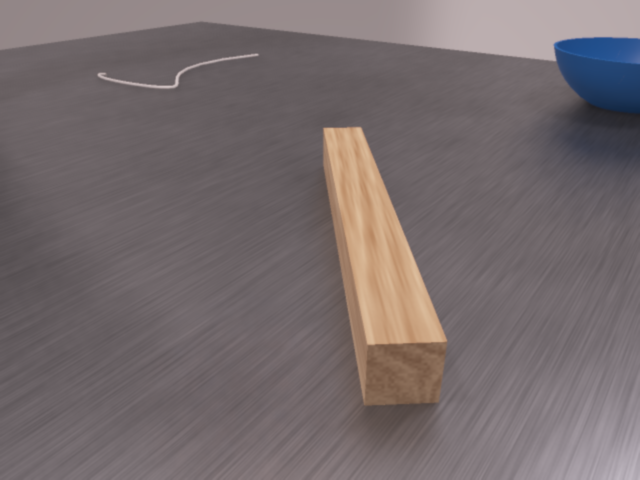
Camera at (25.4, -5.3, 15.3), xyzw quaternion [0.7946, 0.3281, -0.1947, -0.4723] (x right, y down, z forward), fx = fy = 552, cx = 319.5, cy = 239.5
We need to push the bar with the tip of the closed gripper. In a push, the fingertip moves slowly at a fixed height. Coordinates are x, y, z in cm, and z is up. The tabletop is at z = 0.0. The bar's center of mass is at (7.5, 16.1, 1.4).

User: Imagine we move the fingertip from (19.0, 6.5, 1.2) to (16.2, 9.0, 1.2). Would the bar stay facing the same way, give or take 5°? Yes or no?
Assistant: Yes
